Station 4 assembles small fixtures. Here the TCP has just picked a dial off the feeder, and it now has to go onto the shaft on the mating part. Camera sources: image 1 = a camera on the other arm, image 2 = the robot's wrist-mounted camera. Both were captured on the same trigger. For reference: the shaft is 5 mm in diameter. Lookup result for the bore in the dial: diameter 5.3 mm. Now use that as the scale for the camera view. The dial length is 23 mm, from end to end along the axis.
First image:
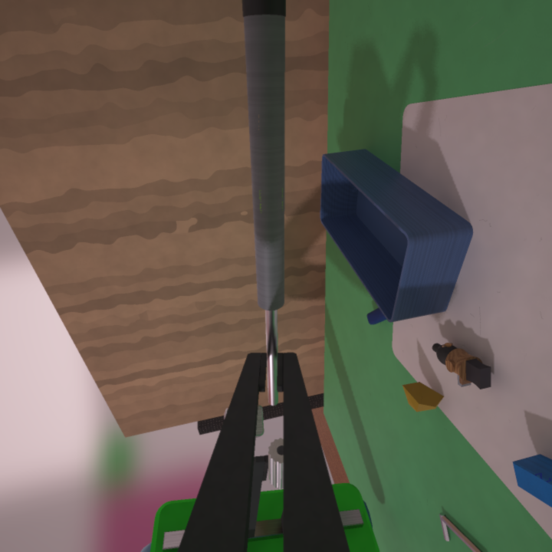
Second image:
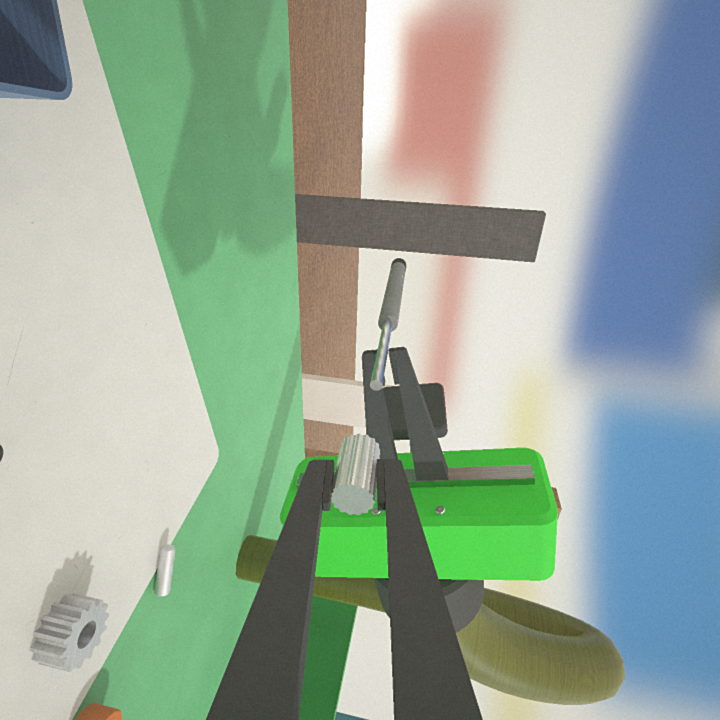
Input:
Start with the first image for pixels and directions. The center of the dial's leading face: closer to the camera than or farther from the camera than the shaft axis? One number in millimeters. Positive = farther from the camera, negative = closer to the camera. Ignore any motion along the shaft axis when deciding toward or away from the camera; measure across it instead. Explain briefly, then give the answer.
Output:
Leading end at [281, 450], shaft at [273, 401]
Gap along the axis ≈ 29.0 mm
Pushed straight on, it lands at [281, 415]
Its miss has a component of 14.2 px closer to the camera
Scale that way ≈ 1.79 px/mm
Offset = 14.2 / 1.79 = 7.9 mm
So: -7.9
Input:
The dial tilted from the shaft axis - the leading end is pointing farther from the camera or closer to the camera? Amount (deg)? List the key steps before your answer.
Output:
Leading end at [281, 450]
20 mm back along its center line: [281, 472]
If it were straight, that would be at [281, 471]
The difference has a component of 1.6 px closer to the camera
At about 1.87 px/mm, that's 1.6 / 1.87 = 0.9 mm
Its back end leans asin(0.9 / 20) = 3° that way, so its leading end points farther from the camera
So: farther, 3°
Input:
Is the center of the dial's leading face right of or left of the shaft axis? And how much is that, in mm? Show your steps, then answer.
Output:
Leading end at [281, 450], shaft at [273, 401]
Gap along the axis ≈ 29.0 mm
Pushed straight on, it lands at [281, 415]
Its miss has a component of 8.1 px right
Scale that way ≈ 2.07 px/mm
Offset = 8.1 / 2.07 = 3.9 mm
So: right, 3.9 mm
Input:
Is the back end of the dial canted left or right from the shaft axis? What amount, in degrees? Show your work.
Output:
Leading end at [281, 450]
20 mm back along its center line: [281, 472]
If it were straight, that would be at [281, 471]
The difference has a component of 0.6 px left
At about 1.82 px/mm, that's 0.6 / 1.82 = 0.3 mm
Its back end leans asin(0.3 / 20) = 1° that way, so its leading end points right
So: left, 1°
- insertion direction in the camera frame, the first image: [-0.01, -0.85, -0.53]
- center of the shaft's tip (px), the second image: [376, 385]
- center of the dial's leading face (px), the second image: [360, 448]
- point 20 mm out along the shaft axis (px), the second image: [370, 414]
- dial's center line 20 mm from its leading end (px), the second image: [353, 492]
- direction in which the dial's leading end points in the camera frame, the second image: [0.11, -0.52, 0.84]
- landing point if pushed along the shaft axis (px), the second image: [369, 402]
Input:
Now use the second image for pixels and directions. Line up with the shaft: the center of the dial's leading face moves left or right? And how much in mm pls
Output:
right, 1.3 mm
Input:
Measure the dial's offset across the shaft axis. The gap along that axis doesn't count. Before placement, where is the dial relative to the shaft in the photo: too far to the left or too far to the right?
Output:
It's too far to the left.
